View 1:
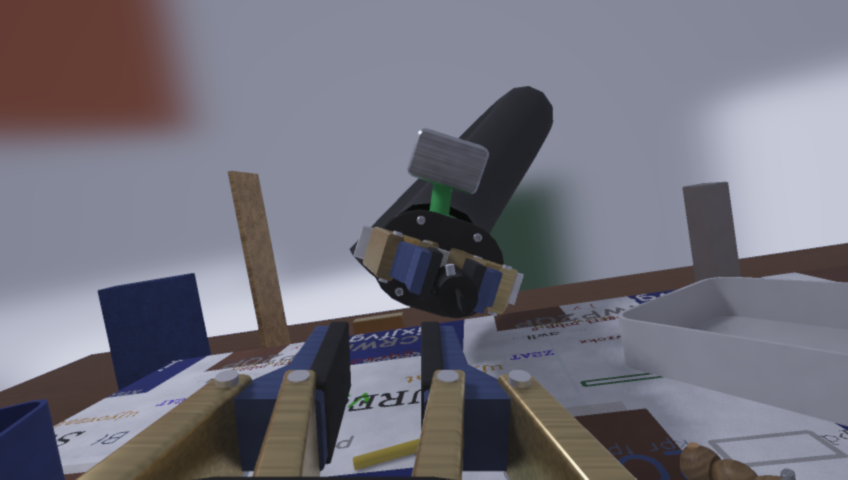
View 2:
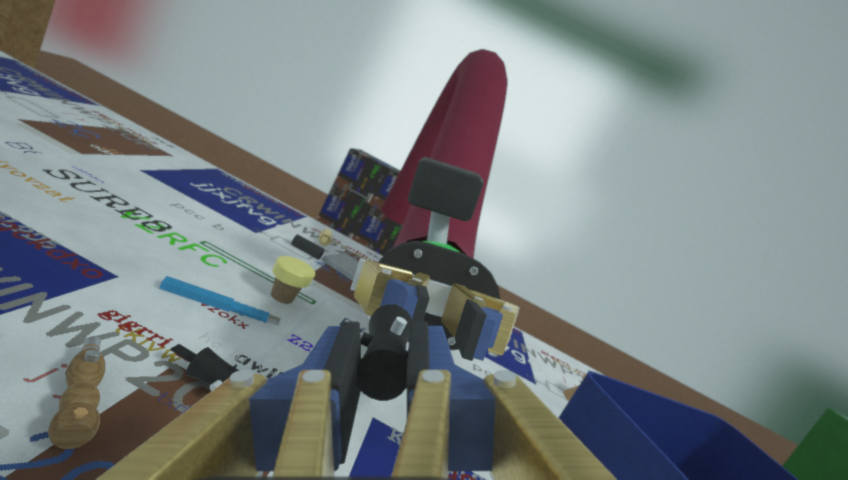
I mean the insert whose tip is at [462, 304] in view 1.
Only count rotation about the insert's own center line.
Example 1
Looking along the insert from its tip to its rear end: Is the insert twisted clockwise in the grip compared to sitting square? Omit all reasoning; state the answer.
no
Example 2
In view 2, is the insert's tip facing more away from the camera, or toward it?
away
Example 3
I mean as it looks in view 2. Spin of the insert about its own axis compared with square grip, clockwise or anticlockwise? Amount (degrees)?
27.0° clockwise
